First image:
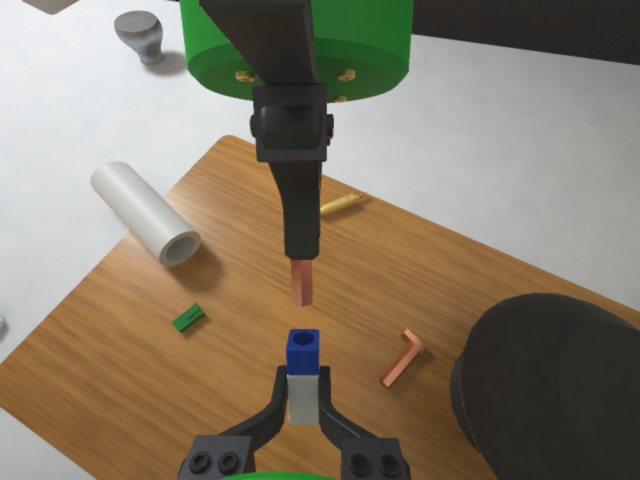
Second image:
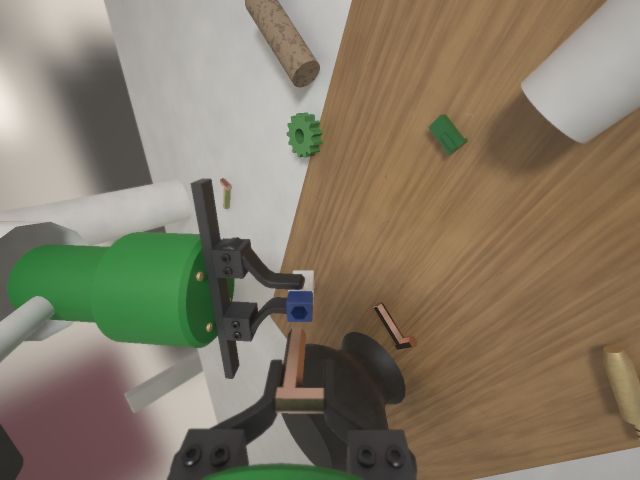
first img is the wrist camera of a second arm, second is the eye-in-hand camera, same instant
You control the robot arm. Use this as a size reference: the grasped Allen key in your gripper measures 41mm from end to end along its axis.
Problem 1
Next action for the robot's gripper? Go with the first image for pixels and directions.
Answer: It's lined up and straight, so slide it straight in.
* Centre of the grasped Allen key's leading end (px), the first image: (302, 302)
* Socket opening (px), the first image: (303, 338)
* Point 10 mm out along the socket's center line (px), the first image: (302, 315)
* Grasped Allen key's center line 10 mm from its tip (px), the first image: (302, 277)
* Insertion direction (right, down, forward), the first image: [0.00, 0.96, 0.27]
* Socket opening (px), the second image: (299, 312)
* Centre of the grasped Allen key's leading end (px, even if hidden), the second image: (297, 333)
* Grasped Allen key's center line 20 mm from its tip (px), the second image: (293, 365)
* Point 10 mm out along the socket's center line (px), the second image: (297, 325)
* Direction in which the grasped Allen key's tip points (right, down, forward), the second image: [0.01, -0.38, 0.92]
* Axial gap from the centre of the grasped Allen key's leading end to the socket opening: 16 mm
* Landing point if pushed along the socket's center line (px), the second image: (299, 313)
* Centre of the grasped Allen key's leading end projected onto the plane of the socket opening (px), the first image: (303, 338)
